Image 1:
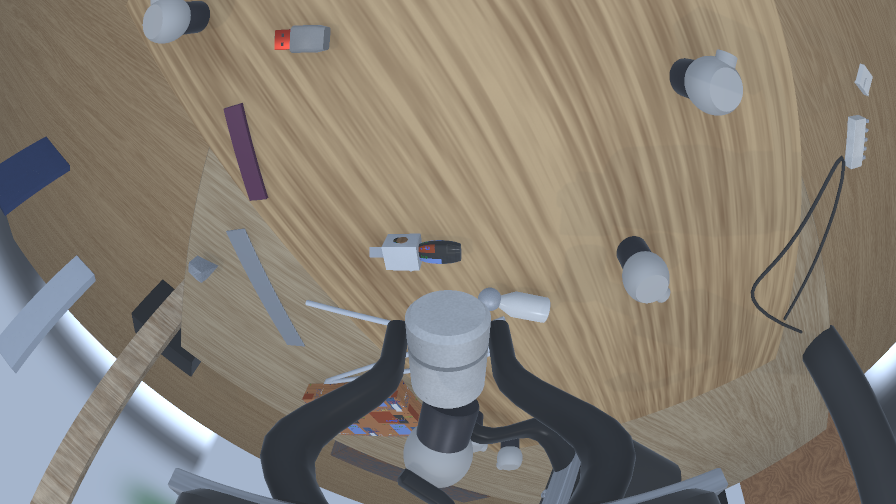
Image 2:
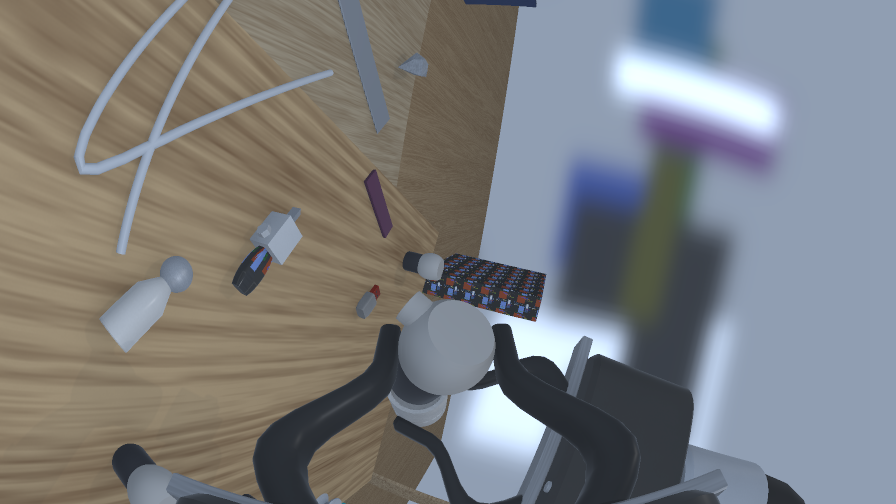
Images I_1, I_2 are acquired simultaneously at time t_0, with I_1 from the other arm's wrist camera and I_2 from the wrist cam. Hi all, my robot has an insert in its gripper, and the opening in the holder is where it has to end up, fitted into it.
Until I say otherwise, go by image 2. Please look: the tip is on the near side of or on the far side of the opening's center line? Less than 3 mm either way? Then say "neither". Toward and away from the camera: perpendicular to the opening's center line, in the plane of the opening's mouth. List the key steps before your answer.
Image 2: tip at [415, 378], opening at [416, 382]
Image 1: tip at [452, 400], opening at [447, 379]
Let g be the gap along the axis, d the offset away from image 2's camera, and s the offset to the right in image 2
s ≈ -0.4 mm
In image 2 it looks 1.9 mm out along the axis: 0.31 g + 0.95 d = 1.9
In image 1 it looks 8.3 mm out along the axis: 0.66 g - 0.46 d + 0.6 s = 8.3
Solving: g = 11.7 mm, d = -1.8 mm
Answer: neither

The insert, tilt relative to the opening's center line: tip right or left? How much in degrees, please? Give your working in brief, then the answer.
Tip at [415, 378]
30 mm back along its center line: [446, 347]
If it were straight, that would be at [410, 347]
The difference has a component of 35.7 px right
At about 3.23 px/mm, that's 35.7 / 3.23 = 11.1 mm
Its tail end leans asin(11.1 / 30) = 22° that way, so its tip points left
Answer: left, 22°
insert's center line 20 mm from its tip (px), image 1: [442, 437]
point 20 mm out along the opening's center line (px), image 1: [447, 410]
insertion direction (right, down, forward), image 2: [-0.04, 0.64, 0.77]
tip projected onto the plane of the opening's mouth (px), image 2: [416, 386]
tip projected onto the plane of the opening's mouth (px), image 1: [452, 381]

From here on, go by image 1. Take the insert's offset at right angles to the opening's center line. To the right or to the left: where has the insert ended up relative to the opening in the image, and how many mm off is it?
To the right, 1.7 mm

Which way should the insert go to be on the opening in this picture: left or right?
left
